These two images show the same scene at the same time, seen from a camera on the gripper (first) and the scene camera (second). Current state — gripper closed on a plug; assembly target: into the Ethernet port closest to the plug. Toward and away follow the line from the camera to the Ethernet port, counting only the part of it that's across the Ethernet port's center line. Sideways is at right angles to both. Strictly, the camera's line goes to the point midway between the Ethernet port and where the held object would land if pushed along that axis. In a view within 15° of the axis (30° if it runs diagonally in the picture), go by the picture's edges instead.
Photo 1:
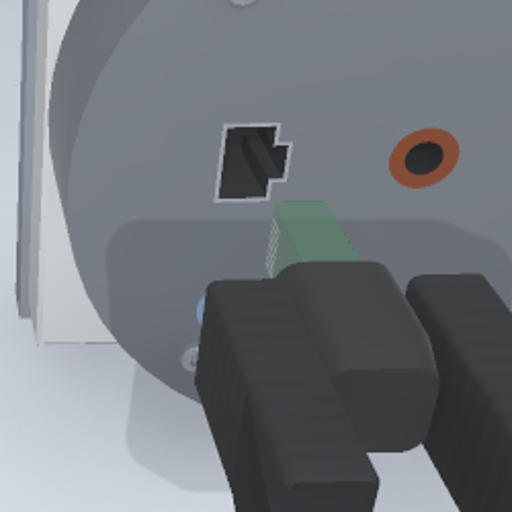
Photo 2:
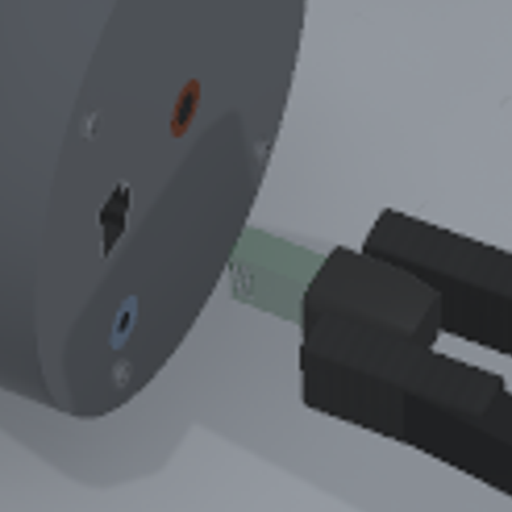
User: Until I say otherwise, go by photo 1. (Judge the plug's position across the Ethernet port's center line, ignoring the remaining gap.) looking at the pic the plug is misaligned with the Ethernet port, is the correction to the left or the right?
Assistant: to the left
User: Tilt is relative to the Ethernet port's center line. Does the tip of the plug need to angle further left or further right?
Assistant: Further left
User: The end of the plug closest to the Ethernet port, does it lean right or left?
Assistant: It leans right.
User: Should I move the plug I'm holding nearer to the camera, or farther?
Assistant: I should move it farther.
